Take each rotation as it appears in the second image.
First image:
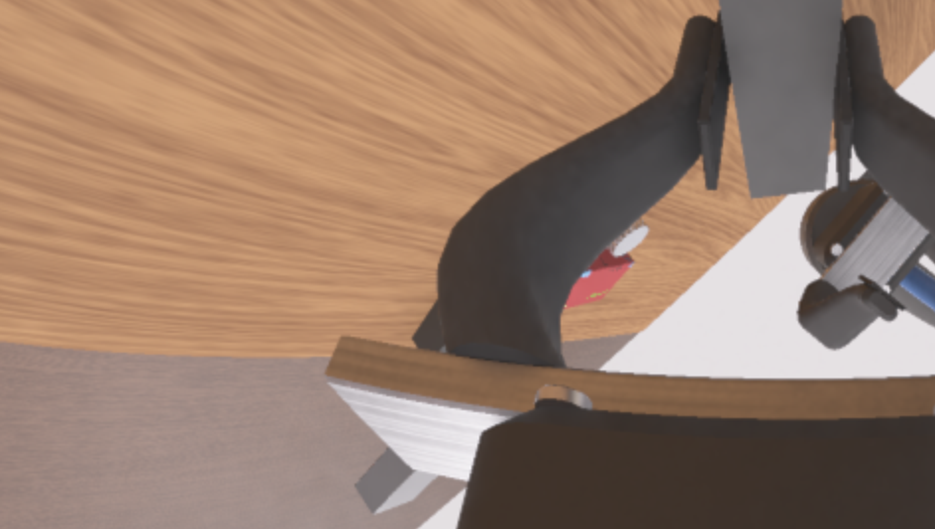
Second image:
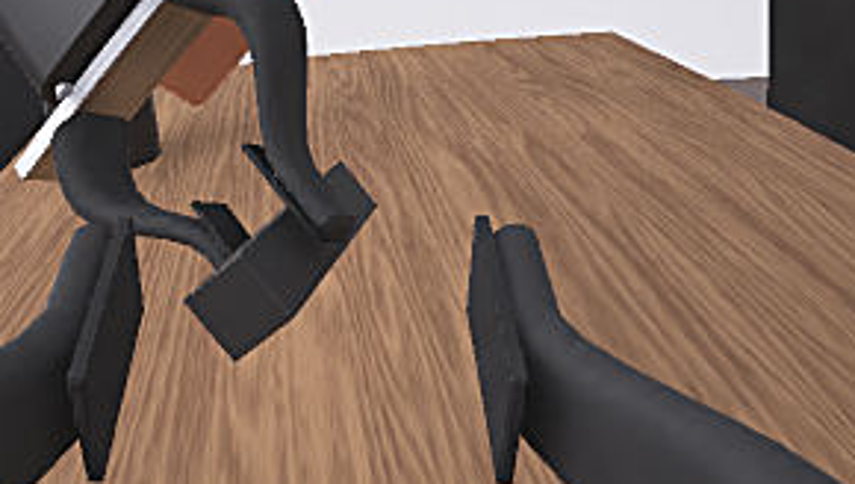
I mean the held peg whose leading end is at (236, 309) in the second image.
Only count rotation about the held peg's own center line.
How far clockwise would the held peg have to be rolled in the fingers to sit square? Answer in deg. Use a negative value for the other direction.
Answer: -7
